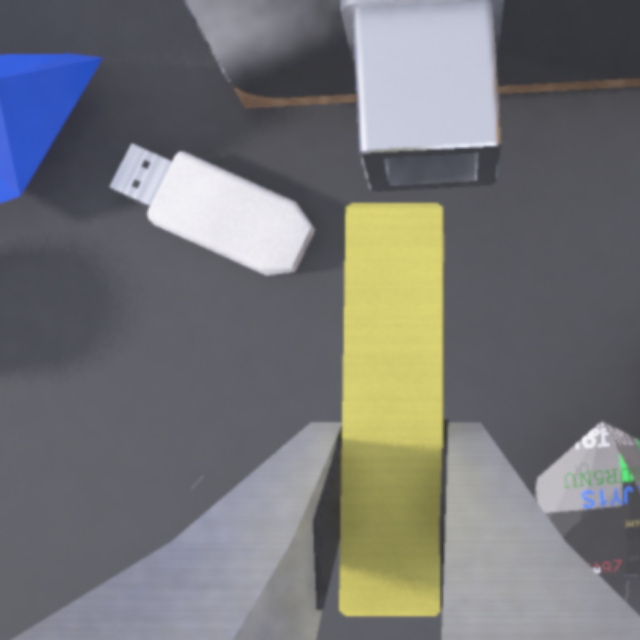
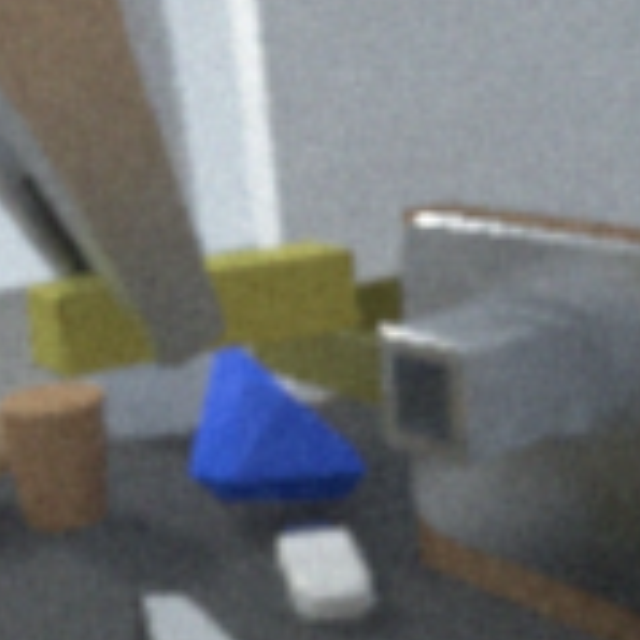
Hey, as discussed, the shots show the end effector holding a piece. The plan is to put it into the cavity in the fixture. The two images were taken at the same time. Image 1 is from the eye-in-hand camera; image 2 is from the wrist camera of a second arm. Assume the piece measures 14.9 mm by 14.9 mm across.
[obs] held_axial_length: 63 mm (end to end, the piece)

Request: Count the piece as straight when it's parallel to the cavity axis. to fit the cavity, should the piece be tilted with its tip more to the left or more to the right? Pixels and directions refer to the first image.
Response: left
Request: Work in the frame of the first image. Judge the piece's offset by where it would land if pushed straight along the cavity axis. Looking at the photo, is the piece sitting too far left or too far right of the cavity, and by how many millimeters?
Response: Too far left, 7 mm
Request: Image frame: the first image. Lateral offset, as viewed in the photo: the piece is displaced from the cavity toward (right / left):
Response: Left
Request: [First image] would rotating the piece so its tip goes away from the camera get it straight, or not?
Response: no
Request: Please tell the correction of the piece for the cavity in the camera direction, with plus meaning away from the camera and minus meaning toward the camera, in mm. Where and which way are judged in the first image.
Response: +26 mm
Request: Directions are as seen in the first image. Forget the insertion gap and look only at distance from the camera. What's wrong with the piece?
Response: Too close to the camera.
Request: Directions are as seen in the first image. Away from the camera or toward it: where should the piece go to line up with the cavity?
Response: Away from it
